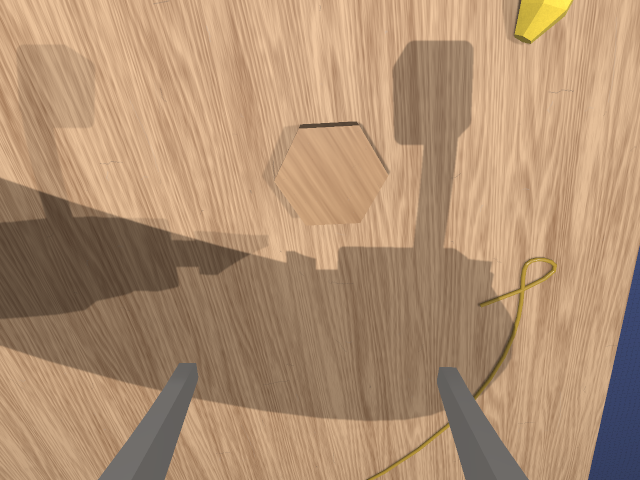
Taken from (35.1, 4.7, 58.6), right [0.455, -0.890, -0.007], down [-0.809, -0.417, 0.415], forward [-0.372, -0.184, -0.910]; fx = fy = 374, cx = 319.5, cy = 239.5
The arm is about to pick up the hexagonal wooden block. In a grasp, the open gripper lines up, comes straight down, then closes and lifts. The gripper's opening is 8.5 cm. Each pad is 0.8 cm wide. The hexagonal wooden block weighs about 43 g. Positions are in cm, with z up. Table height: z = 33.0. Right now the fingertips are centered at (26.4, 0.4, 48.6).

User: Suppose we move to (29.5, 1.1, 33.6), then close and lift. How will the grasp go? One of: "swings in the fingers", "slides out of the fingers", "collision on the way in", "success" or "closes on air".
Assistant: success

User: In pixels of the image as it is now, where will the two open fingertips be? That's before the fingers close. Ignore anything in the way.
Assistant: (269, 174) and (393, 176)

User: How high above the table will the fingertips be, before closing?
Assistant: 0.6 cm
